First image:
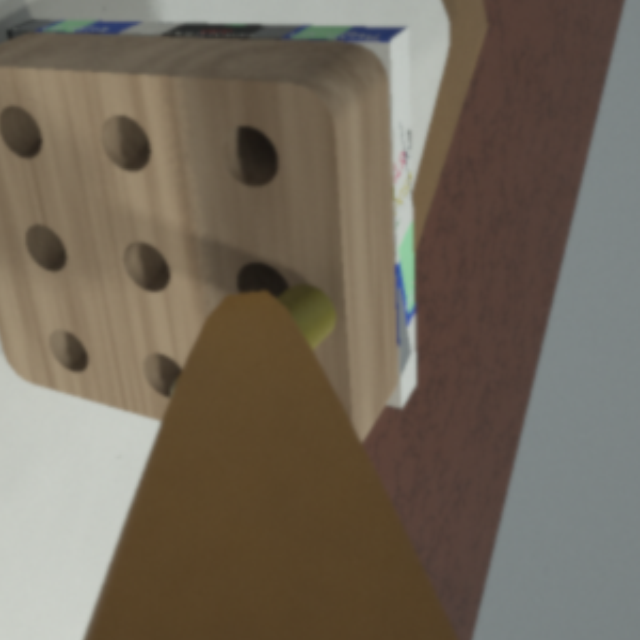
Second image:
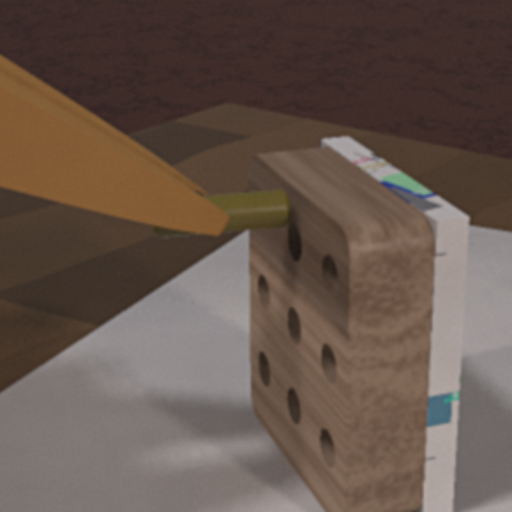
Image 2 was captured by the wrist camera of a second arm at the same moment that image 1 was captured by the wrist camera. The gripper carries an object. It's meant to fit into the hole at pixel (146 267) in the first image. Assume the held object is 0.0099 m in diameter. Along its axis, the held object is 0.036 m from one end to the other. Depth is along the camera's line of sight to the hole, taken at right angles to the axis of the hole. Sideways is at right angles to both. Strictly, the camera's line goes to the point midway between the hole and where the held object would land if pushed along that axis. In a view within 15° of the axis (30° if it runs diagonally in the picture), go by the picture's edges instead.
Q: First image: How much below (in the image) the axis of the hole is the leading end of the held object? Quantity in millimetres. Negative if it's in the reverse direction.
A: 25
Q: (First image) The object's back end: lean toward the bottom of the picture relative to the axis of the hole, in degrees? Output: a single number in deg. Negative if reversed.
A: -5.4
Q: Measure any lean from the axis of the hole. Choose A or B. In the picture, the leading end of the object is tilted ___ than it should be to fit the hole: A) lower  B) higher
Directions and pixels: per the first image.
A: A
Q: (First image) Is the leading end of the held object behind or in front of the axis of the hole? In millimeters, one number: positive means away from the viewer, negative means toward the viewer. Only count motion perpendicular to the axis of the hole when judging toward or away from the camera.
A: -24
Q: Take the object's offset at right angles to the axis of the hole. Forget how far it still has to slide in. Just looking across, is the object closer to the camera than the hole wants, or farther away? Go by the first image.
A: closer
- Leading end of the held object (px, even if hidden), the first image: (311, 309)
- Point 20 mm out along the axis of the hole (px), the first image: (80, 321)
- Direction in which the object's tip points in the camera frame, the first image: [0.52, -0.30, 0.80]
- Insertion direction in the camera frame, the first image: [0.50, -0.42, 0.75]
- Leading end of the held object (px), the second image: (287, 207)
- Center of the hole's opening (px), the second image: (294, 326)
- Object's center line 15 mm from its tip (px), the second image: (231, 212)
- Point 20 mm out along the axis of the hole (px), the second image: (224, 337)
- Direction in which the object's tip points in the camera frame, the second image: [0.97, -0.09, 0.24]
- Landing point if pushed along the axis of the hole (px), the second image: (295, 206)
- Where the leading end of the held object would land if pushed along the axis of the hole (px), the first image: (317, 302)
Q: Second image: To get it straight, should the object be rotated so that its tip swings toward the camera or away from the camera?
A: Away from the camera
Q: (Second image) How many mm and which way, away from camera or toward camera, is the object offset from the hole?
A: 14 mm toward the camera.
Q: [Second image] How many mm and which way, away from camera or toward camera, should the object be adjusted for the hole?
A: 14 mm away from the camera.
